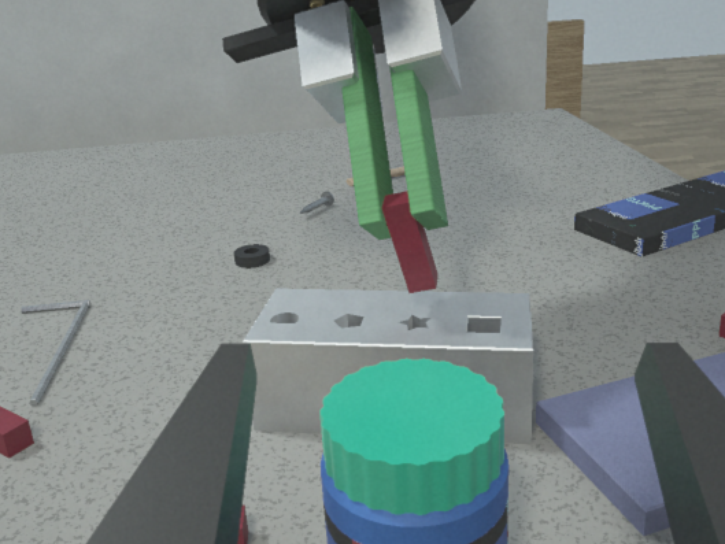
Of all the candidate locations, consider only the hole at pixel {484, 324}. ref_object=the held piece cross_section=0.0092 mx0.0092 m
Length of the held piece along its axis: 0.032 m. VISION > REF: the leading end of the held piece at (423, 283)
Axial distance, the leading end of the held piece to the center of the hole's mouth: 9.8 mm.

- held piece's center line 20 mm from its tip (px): (407, 231)
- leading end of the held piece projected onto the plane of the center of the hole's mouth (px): (424, 310)
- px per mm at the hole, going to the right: 3.1
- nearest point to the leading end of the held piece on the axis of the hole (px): (483, 296)
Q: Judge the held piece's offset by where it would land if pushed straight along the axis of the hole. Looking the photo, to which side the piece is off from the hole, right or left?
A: Left
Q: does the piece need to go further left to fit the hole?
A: no
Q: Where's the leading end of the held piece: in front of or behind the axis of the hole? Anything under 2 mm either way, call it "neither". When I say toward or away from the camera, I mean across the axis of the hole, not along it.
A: behind
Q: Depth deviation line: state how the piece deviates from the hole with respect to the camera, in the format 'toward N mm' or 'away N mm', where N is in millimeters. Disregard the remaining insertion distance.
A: away 10.2 mm
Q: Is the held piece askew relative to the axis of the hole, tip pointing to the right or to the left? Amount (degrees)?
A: 13.2° right
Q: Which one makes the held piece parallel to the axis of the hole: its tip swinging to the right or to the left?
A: left
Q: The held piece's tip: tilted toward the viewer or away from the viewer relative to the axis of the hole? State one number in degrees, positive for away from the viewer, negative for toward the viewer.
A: 5.5
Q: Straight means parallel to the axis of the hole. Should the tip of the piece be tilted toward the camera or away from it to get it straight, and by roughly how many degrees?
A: Toward the camera, 5.5°
